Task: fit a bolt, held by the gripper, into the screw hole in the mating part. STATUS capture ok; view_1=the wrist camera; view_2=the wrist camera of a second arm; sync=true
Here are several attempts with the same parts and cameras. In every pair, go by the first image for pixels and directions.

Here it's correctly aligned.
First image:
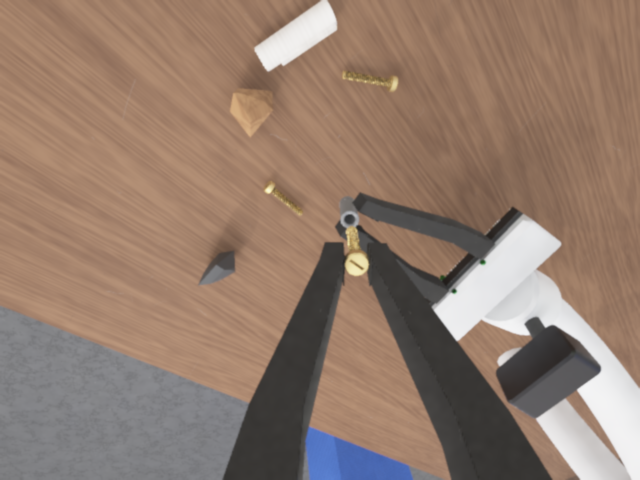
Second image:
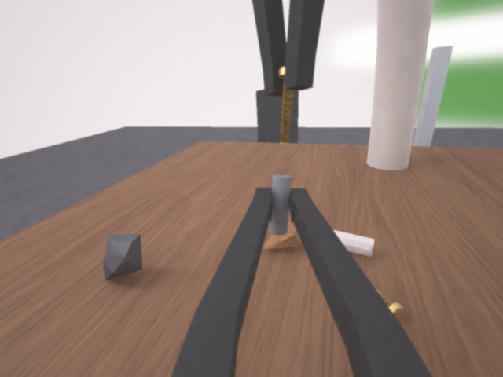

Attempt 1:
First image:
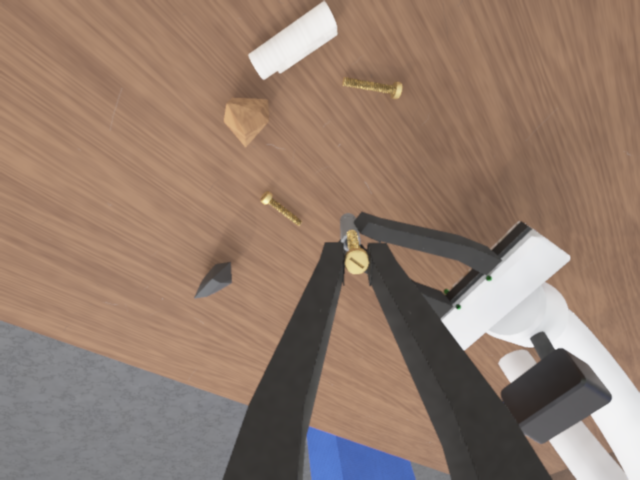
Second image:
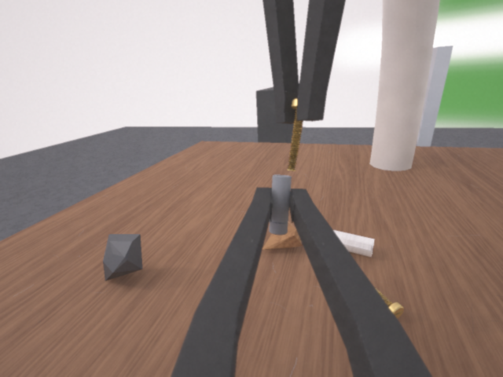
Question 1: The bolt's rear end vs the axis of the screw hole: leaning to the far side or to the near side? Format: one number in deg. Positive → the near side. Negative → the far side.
6

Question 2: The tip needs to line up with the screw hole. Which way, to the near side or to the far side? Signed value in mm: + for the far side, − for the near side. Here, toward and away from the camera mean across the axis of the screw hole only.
6.7

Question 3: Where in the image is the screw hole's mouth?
[350, 242]

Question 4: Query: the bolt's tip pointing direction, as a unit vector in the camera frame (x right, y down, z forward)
[0.04, -0.31, 0.95]

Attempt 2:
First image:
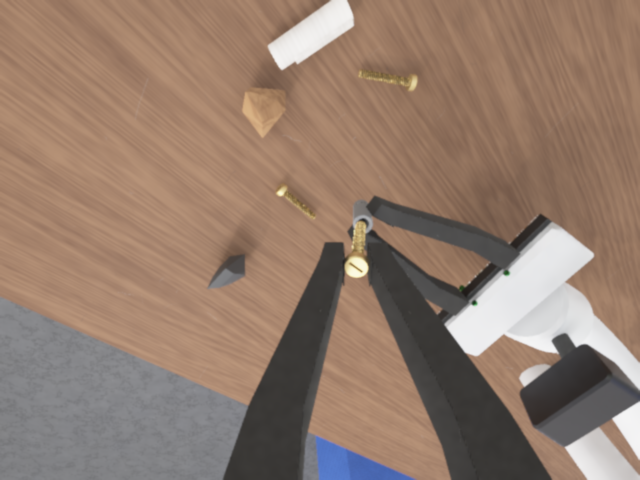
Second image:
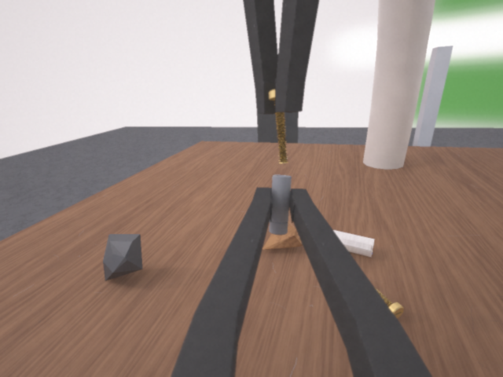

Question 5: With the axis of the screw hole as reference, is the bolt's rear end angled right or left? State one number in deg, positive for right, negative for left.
-5

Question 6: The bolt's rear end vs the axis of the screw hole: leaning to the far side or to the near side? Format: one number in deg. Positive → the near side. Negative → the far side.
-7

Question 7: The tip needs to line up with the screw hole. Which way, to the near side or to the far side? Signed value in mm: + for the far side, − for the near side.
2.0

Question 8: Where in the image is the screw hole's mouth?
[362, 224]

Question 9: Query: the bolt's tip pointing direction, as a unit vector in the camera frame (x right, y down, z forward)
[0.16, -0.48, 0.86]
